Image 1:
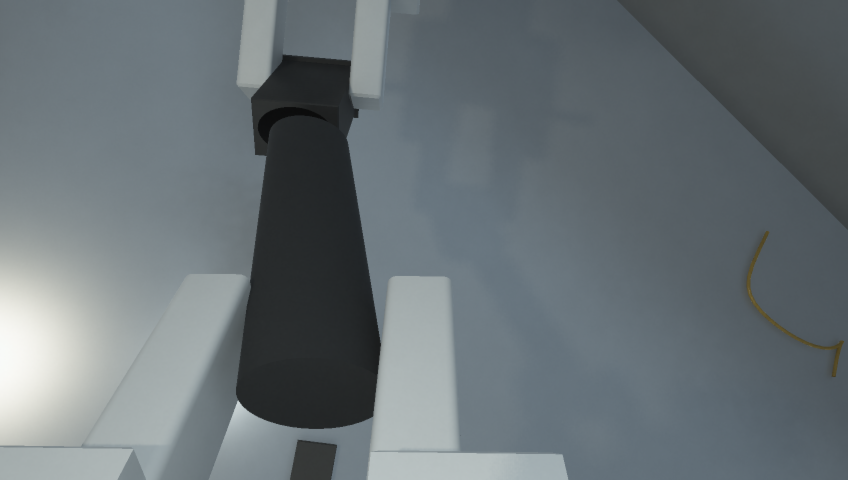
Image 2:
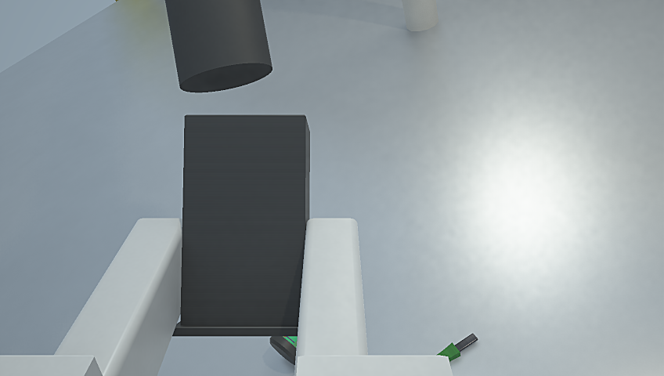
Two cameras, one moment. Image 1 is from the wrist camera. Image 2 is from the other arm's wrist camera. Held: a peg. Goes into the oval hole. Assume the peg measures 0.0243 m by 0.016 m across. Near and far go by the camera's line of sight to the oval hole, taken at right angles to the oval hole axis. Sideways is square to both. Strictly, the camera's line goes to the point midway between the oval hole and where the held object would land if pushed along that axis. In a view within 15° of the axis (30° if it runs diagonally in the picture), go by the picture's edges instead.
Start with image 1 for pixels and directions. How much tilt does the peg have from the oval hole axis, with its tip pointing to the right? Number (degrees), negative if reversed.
-10

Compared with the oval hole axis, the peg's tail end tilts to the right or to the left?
Right

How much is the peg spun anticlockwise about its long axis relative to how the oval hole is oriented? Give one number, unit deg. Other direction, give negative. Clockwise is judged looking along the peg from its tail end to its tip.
-14

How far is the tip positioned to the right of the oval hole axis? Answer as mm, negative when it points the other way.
5.2

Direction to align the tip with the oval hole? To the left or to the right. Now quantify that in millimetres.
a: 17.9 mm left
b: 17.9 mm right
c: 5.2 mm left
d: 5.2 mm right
c

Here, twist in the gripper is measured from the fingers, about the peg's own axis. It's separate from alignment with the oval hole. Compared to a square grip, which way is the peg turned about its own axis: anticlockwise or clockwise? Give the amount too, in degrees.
18° clockwise

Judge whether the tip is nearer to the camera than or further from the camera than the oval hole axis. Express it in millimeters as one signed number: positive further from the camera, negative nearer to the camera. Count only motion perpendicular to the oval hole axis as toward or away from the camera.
-4.2
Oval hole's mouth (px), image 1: (295, 131)
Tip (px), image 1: (309, 141)
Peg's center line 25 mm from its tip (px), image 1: (310, 177)
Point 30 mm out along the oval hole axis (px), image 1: (274, 170)
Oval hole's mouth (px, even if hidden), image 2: (252, 123)
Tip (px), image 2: (226, 78)
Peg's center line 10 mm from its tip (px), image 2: (219, 40)
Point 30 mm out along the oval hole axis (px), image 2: (253, 6)
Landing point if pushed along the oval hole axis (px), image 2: (225, 121)
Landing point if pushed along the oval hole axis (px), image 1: (315, 128)

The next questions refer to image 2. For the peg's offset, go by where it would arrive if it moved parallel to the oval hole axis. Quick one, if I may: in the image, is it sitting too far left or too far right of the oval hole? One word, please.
left

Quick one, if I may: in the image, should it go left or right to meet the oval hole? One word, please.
right
